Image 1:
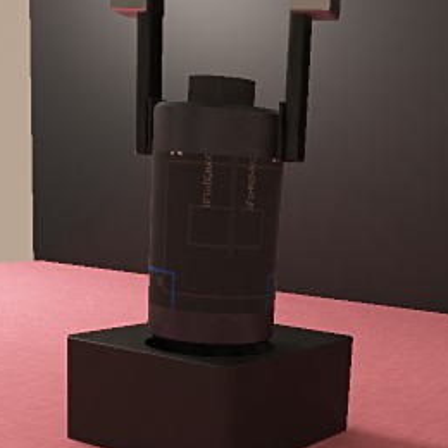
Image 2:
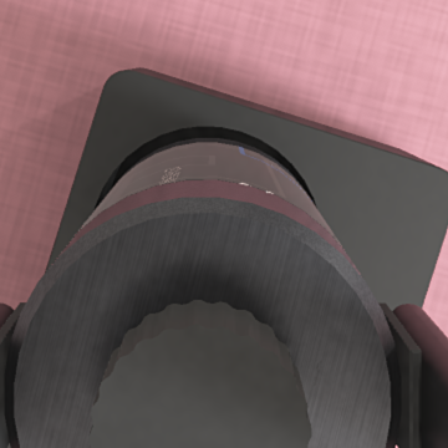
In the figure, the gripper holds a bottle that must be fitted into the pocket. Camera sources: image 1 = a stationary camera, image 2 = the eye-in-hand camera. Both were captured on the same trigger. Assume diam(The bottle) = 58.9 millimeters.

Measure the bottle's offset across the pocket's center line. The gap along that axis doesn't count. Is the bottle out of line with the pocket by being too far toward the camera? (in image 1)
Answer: No

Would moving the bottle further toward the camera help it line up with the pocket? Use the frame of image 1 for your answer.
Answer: Yes

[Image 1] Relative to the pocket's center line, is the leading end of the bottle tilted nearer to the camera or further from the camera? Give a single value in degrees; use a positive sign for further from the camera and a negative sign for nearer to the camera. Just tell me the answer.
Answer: 0.4

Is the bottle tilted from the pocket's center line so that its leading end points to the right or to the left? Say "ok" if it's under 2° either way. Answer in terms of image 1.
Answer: ok
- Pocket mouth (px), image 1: [210, 343]
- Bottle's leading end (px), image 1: [210, 335]
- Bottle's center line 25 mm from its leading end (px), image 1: [212, 282]
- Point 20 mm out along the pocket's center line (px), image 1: [211, 301]
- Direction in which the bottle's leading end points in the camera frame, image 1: [-0.07, 0.97, 0.24]
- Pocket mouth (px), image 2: [205, 242]
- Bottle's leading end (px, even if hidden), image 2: [208, 249]
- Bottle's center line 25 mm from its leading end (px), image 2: [207, 272]
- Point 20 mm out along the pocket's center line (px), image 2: [206, 259]
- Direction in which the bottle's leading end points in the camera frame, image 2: [0.02, -0.01, 1.00]
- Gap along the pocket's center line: 3.6 mm
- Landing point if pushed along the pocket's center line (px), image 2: [207, 246]
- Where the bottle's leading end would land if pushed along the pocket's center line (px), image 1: [210, 343]
